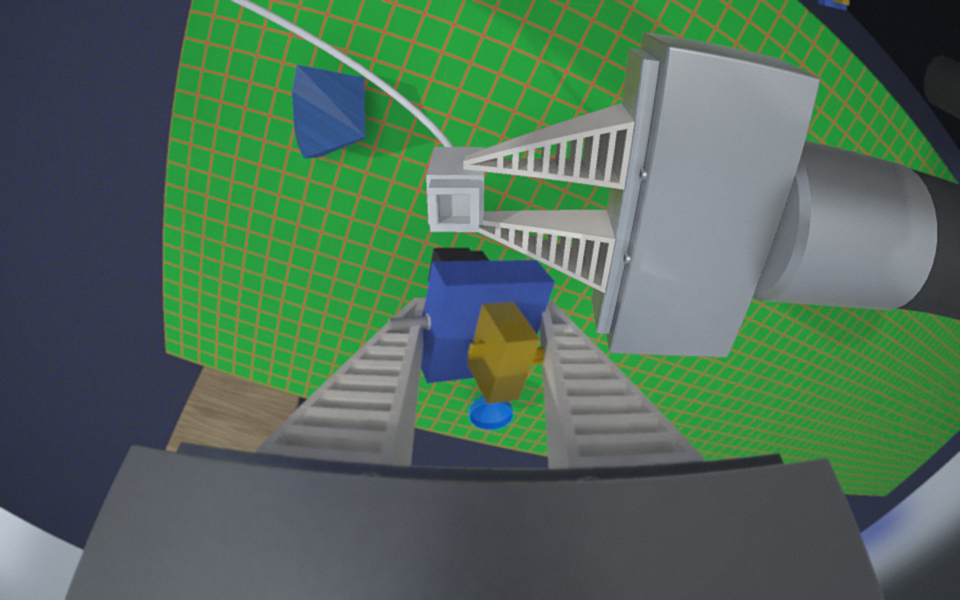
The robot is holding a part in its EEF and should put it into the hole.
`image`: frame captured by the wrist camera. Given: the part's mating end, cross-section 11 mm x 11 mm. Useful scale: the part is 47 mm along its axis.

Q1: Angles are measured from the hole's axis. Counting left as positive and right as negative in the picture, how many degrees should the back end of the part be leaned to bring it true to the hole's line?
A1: 21.8°
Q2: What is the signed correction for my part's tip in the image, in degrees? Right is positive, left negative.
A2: 21.8°
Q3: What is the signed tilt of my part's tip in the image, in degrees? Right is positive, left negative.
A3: -21.8°
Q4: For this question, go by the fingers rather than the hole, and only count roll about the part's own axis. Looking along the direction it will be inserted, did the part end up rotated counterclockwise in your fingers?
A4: No
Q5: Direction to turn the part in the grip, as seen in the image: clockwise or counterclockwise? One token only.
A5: counterclockwise
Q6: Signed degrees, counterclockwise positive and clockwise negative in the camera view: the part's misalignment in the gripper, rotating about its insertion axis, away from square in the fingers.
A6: -11.8°
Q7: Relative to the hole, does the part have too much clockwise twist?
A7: Yes.
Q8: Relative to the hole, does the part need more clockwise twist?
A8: No.
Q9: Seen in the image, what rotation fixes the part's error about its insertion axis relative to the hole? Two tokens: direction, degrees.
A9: anticlockwise 11.8
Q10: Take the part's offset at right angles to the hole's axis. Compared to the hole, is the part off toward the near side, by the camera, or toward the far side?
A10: Toward the far side, 1.5 mm.
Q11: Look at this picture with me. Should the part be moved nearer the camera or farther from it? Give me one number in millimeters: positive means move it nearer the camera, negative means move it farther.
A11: +1.5 mm
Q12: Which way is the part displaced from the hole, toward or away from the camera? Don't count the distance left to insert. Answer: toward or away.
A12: away
